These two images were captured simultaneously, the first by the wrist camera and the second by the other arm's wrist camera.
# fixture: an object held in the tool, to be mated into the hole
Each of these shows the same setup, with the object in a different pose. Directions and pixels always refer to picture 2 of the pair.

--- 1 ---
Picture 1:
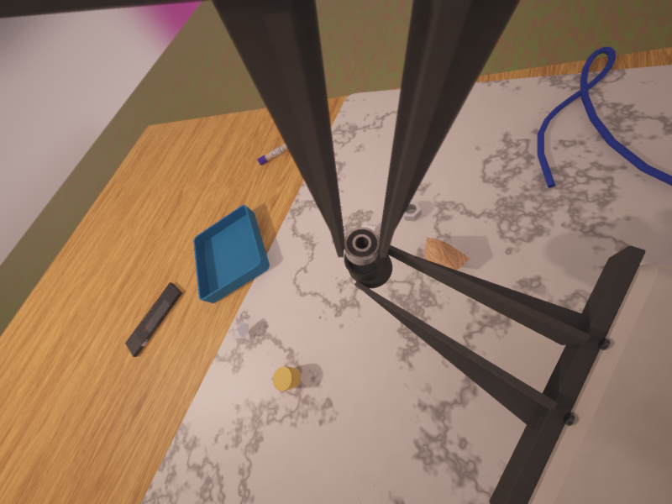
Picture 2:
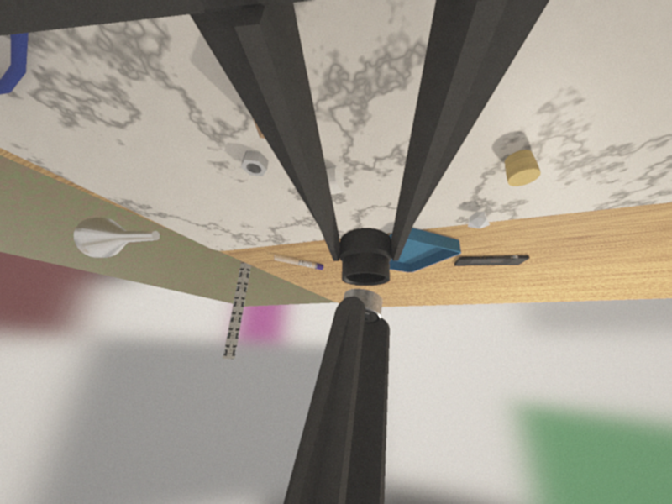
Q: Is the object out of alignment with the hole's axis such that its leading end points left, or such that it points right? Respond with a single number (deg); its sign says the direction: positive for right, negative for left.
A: 8

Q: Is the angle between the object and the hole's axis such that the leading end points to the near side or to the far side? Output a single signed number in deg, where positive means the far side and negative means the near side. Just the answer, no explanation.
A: 14

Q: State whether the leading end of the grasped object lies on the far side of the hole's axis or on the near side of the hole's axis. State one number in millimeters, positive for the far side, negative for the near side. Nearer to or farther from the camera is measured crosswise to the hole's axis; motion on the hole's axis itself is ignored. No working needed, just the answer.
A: -1.4
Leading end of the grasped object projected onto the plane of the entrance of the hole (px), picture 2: (363, 279)

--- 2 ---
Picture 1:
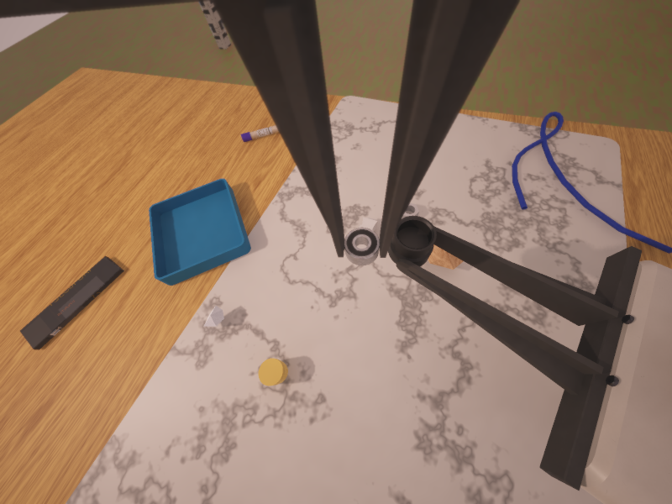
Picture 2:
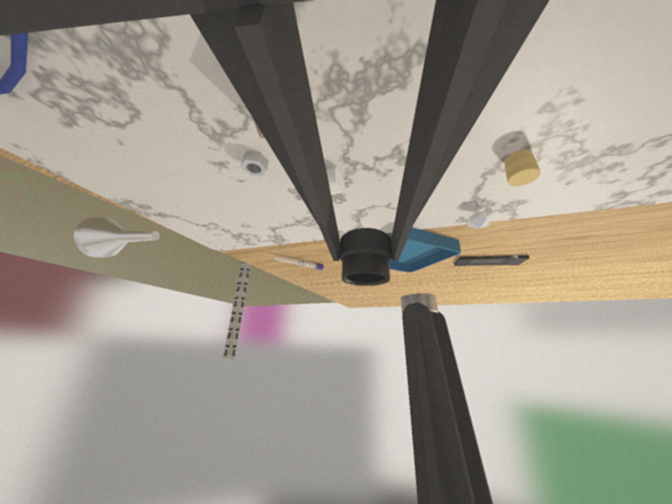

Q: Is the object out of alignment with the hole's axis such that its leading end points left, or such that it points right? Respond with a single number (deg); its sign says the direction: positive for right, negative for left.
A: -1

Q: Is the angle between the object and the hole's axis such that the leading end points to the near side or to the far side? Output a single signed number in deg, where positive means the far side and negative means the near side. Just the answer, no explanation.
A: 0

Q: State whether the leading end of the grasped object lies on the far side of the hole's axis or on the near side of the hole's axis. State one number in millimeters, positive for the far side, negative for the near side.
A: 21.8
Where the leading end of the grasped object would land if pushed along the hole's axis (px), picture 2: (417, 289)

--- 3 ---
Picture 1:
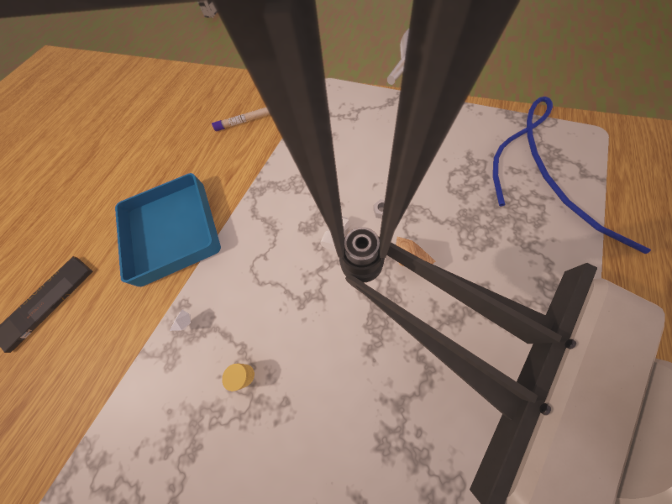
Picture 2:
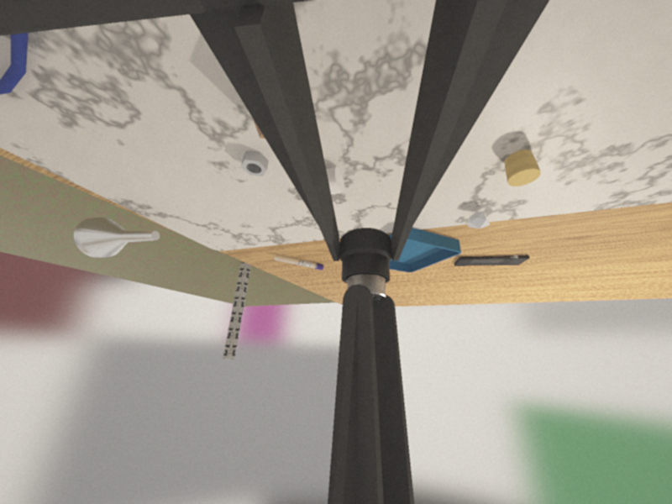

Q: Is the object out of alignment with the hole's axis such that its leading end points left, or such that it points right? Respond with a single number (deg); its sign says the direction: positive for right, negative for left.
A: 0

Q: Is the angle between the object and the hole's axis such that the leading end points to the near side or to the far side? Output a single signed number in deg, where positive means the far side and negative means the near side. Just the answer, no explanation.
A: 0

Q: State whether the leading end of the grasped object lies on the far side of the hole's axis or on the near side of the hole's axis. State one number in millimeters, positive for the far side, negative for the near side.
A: -0.2
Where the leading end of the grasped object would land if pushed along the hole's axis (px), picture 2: (366, 279)

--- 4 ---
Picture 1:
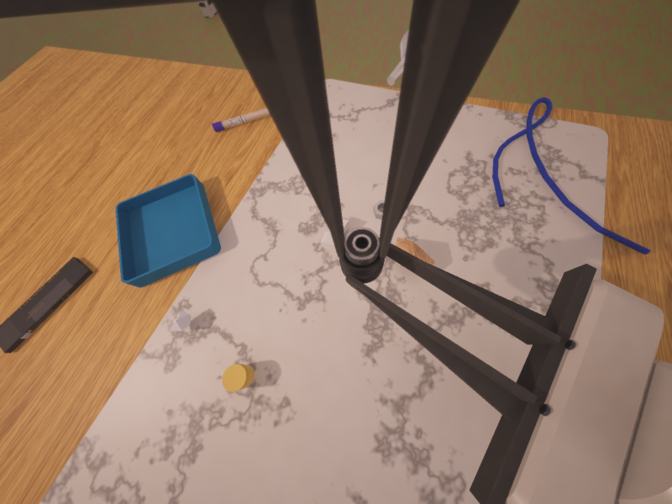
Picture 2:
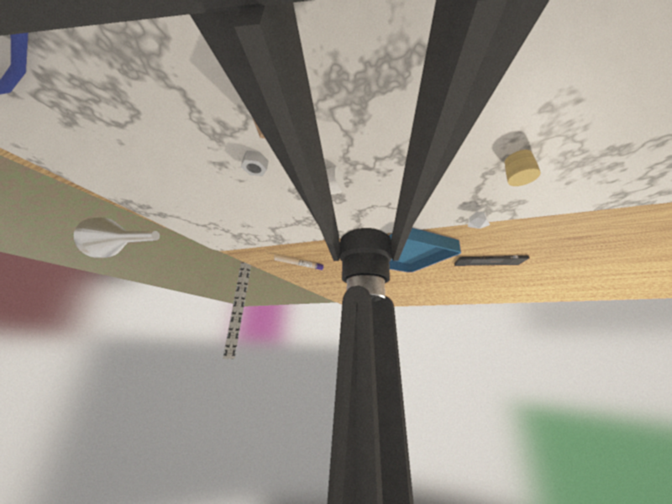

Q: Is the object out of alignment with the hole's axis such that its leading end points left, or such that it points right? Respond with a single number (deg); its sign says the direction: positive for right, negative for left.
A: 0

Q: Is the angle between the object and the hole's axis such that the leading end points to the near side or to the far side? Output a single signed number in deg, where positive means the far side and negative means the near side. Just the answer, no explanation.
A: 0

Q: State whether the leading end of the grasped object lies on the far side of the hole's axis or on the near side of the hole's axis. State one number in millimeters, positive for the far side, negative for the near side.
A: 0.0
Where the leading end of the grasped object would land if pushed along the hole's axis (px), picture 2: (365, 279)

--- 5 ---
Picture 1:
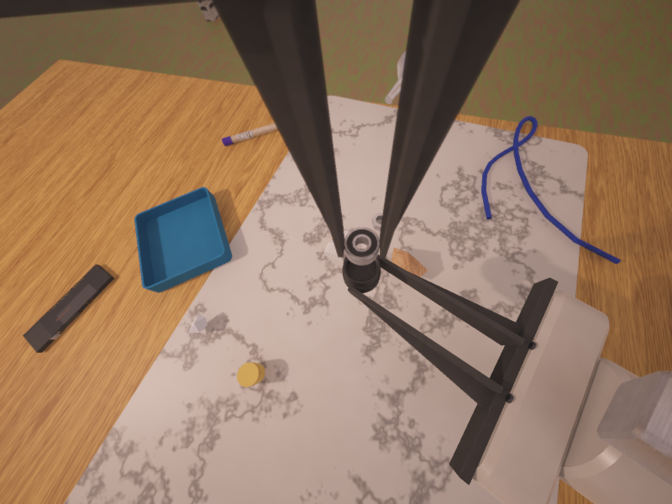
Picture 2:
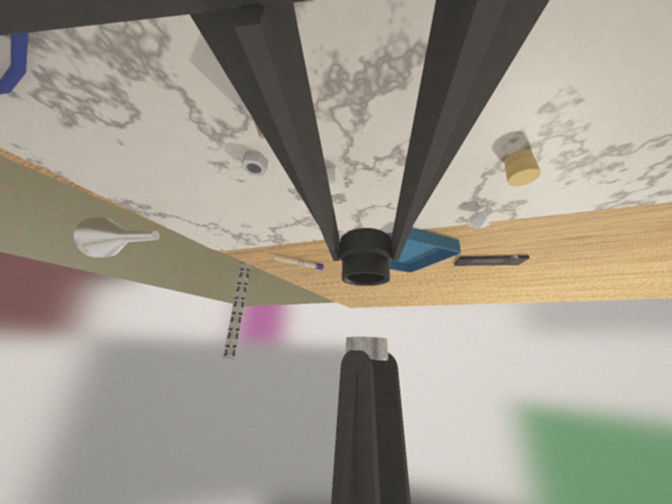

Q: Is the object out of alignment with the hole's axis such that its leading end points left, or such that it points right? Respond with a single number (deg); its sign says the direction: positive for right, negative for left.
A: 0

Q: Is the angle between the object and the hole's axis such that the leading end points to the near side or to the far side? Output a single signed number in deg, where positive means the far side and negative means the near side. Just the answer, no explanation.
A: 0

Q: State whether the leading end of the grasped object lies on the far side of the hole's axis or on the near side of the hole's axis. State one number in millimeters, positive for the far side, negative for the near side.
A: -0.2
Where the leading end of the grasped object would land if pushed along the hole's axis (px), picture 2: (366, 279)

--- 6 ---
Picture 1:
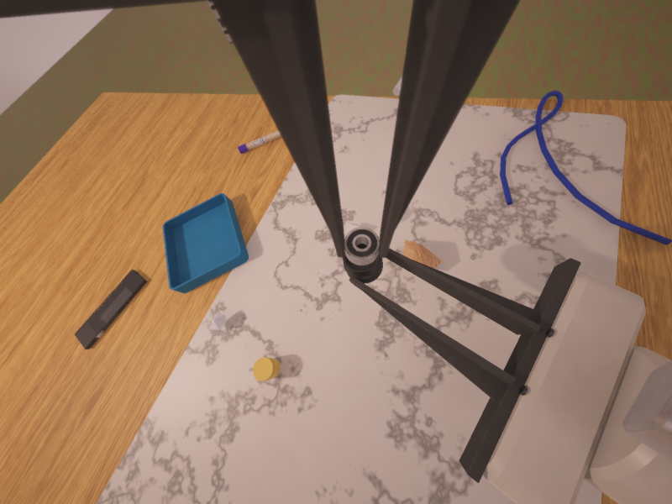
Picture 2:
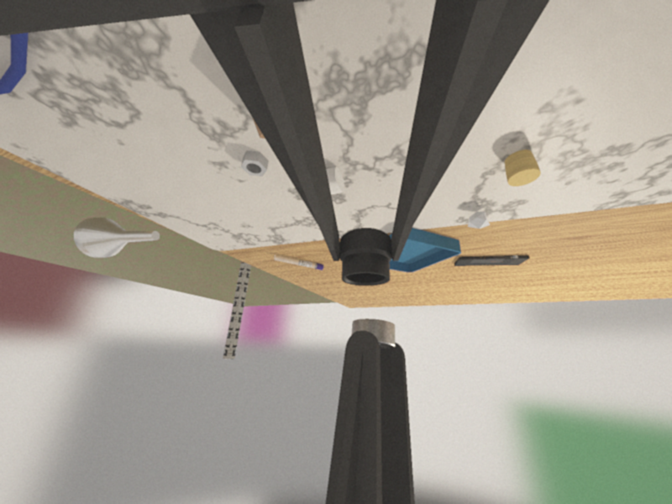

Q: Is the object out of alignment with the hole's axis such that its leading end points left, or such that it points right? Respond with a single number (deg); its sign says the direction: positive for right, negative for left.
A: 3

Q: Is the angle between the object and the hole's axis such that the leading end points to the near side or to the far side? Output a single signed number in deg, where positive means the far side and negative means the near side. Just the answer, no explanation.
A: 6

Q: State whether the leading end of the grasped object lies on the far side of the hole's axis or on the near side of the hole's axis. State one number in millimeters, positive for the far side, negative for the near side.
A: -6.4
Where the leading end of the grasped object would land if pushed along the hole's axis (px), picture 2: (372, 276)
